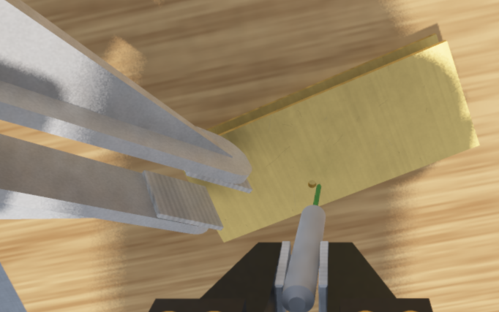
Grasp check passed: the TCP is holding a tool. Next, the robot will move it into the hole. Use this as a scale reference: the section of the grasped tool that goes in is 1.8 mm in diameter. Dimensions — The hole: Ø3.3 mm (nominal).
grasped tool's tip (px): (319, 184)
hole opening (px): (312, 184)
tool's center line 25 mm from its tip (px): (314, 208)
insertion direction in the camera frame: [0.00, -0.42, 0.91]
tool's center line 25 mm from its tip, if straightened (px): (317, 212)
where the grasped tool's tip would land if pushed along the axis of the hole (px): (319, 180)
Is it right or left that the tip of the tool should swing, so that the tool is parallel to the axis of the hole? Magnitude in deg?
2 deg left
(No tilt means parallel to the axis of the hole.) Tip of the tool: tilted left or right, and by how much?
Right by 2°
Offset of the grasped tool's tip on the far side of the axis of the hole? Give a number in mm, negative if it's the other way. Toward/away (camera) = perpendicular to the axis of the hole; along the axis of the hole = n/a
-1.8
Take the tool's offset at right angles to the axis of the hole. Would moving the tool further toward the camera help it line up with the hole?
No
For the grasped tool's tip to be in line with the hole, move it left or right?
left
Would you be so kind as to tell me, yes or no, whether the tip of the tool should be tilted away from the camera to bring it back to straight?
No
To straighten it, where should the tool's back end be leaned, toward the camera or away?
It should be leaned away from the camera.
